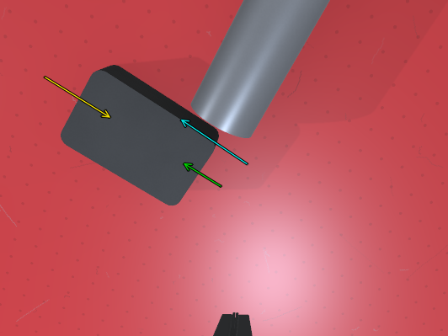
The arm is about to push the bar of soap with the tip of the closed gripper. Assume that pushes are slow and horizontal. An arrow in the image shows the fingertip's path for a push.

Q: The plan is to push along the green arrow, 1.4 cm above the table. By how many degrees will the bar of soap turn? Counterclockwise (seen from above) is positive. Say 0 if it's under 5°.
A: 0
